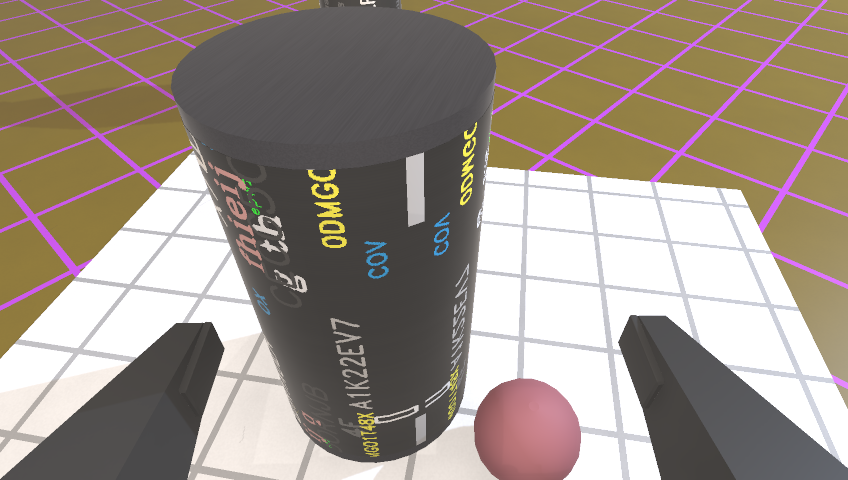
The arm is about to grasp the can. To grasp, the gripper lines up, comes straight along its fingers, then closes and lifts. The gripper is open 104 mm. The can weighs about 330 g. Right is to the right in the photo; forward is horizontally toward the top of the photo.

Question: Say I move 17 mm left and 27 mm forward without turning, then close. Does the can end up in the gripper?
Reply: Yes

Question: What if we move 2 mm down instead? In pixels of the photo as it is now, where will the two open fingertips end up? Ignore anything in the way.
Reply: (221, 338) and (621, 332)

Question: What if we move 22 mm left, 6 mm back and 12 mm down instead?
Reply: (141, 381) and (533, 375)

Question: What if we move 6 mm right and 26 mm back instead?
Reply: (213, 430) and (686, 422)

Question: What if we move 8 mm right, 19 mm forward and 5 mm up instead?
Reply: (263, 265) and (636, 259)
